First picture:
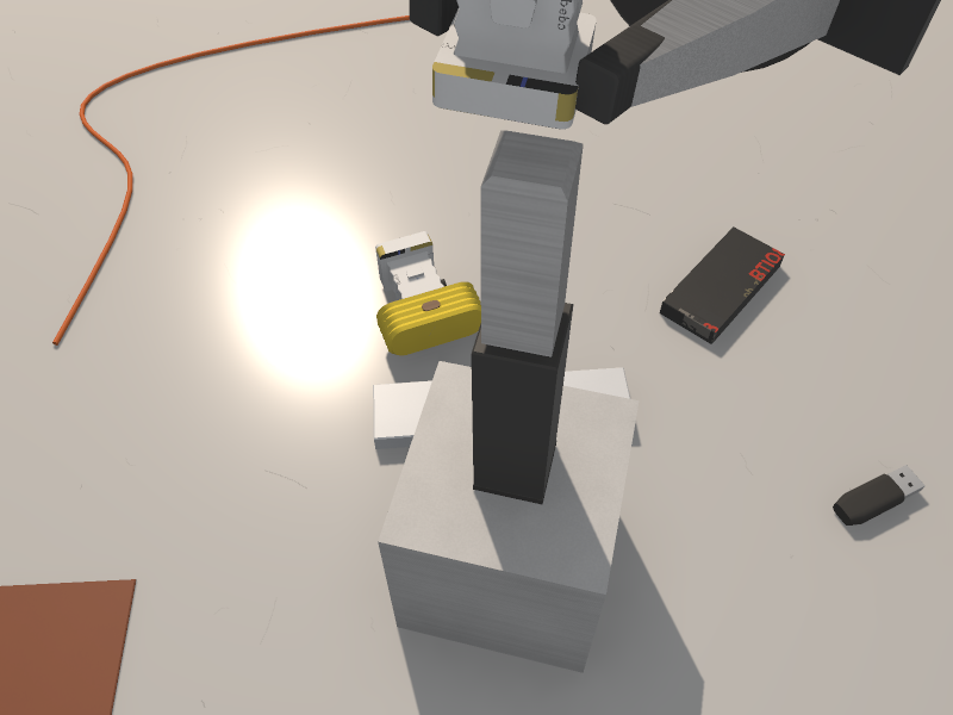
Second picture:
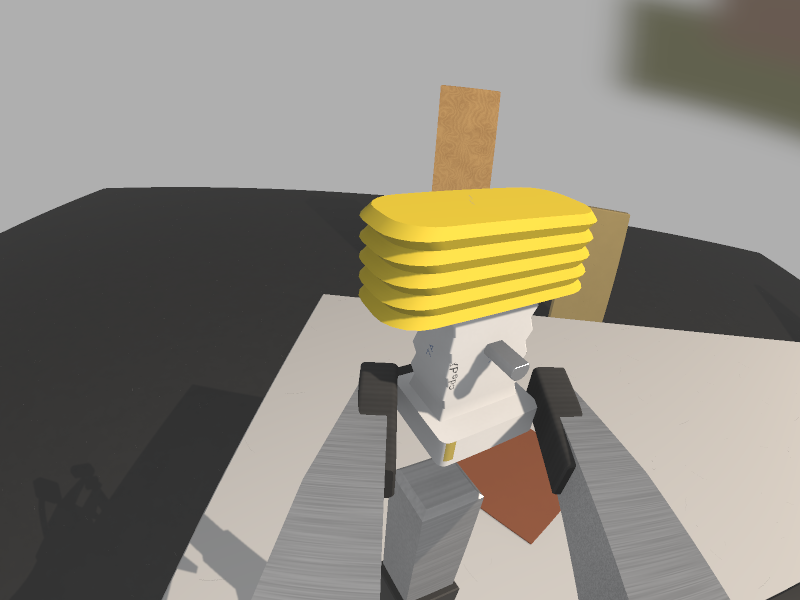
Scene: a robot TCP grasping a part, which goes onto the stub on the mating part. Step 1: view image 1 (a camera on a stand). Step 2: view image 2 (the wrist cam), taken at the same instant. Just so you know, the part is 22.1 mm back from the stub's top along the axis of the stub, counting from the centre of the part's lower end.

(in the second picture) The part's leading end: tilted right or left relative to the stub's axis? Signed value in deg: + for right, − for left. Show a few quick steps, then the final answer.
Leading end at (458, 412)
50 mm back along its center line: (489, 221)
If it were straight, that would be at (491, 218)
The difference has a component of 1.2 px left
At about 5.07 px/mm, that's 1.2 / 5.07 = 0.2 mm
Its back end leans asin(0.2 / 50) = 0° that way
Answer: 0

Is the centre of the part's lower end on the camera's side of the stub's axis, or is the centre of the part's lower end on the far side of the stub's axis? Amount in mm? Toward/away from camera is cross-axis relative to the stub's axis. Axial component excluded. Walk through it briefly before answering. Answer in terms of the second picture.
The second picture: leading end at (458, 412), stub at (437, 480)
The first picture: leading end at (514, 78), stub at (533, 158)
Let g be the gap along the axis, d the offset away from the second picture's camera, and s the offset to the right in the second picture
s ≈ 1.9 mm
In the second picture it looks 17.9 mm out along the axis: 0.64 g + 0.77 d - 0.01 s = 17.9
In the first picture it looks 15.6 mm out along the axis: 0.75 g - 0.44 d + 0.49 s = 15.6
Solving: g = 22.3 mm, d = 4.7 mm
Answer: Far side, 4.7 mm

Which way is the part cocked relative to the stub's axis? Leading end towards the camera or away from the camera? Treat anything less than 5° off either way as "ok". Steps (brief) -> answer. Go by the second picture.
If it were straight, the part would be seen about 49° from end-on
It's seen about 47° from end-on
Its back end leans 49 - 47 = 2° towards the camera, so its leading end points away from the camera
Answer: ok

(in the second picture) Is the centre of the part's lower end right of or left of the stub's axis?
Right

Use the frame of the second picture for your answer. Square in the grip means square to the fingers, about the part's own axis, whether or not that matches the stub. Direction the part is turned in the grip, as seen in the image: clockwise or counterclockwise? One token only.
counterclockwise

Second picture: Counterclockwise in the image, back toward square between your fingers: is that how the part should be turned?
No
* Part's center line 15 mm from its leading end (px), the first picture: (519, 9)
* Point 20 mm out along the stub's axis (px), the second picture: (447, 429)
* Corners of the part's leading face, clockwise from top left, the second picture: (385, 394), (472, 368), (533, 429), (439, 469)
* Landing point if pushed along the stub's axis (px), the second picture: (446, 469)
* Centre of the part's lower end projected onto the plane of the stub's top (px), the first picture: (511, 162)

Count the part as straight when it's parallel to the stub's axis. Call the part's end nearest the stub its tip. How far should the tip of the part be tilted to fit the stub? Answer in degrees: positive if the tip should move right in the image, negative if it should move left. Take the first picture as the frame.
+2°

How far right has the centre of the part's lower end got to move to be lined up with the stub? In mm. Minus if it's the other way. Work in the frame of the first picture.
4.8

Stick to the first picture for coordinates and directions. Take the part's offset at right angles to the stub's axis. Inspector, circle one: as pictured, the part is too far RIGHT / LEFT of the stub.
Left
